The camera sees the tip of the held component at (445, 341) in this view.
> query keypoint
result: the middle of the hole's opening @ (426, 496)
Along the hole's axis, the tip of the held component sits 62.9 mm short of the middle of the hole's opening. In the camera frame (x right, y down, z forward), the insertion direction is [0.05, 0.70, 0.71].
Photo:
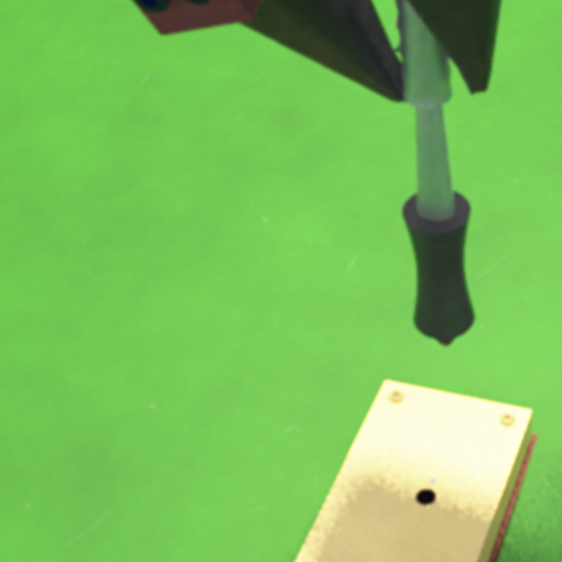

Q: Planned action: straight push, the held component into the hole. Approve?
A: No. Swing the held component's back end 3° away from the camera, pivoting on its tip. Move the held component 8.9 mm left and 5.6 mm away from the camera. Then slide it straight in.
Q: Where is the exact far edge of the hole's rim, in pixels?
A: (425, 488)
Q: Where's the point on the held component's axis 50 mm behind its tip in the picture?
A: (432, 162)
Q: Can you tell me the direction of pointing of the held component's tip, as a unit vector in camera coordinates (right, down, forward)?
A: [0.04, 0.66, 0.75]
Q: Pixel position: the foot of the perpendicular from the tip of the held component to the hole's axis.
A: (404, 328)
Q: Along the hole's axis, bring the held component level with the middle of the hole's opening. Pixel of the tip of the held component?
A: (460, 509)
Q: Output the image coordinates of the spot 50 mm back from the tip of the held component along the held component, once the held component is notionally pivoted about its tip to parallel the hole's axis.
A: (429, 154)
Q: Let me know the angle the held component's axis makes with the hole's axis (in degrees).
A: 3°
